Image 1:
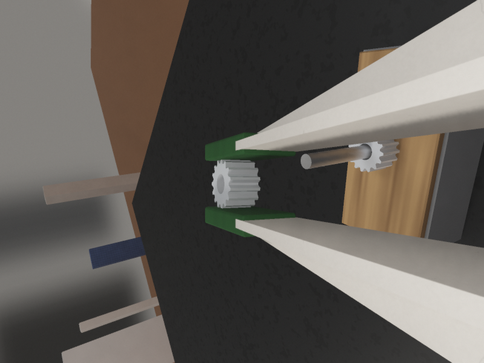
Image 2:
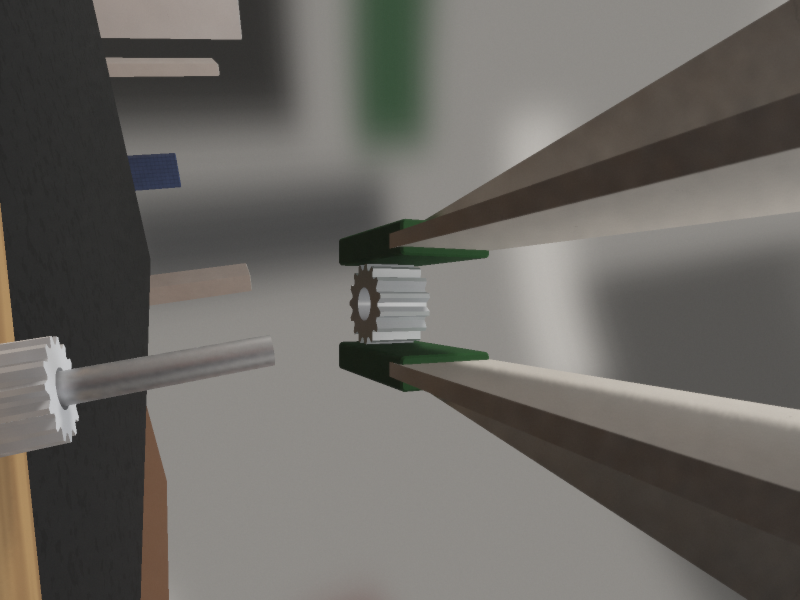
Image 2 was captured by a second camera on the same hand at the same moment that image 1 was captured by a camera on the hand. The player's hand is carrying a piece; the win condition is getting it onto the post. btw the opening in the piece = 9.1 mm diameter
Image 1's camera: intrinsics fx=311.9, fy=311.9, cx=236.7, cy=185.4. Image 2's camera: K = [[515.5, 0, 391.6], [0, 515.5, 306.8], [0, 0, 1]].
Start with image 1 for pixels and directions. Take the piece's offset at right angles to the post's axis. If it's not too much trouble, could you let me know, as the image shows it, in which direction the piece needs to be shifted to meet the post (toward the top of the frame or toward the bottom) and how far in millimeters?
Toward the top of the frame, 6 mm

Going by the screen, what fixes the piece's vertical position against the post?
Bring it higher

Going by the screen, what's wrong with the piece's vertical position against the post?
It's low

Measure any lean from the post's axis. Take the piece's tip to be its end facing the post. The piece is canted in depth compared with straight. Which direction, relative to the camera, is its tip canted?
Toward the camera

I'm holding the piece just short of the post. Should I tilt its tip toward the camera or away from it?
Away from the camera.

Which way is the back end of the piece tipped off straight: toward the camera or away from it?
The back end is tipped away from the camera.

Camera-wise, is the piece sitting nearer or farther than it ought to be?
farther

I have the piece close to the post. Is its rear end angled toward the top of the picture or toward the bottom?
Top

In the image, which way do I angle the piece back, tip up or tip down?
Tip up
